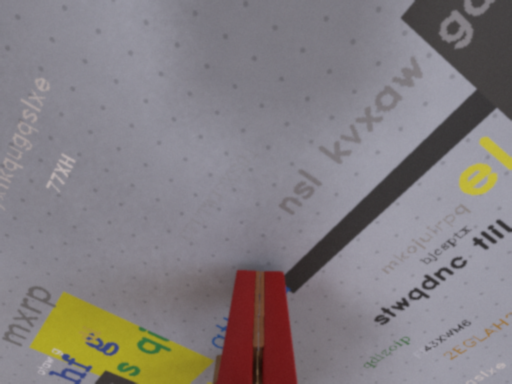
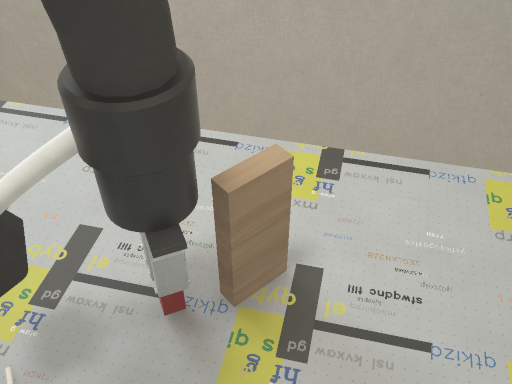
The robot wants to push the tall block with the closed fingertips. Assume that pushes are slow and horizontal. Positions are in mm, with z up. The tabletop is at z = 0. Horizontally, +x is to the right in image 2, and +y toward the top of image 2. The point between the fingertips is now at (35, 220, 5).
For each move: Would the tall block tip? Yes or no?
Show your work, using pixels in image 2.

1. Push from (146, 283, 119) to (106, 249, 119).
Center of mass: (253, 230)
Path: (316, 141) to (262, 171)
The push is 119 mm up, and the edge of the base is 28 mm past the center of mass.
Tipping takes table friction over about 0.2, and most tables have more.
Answer: Yes
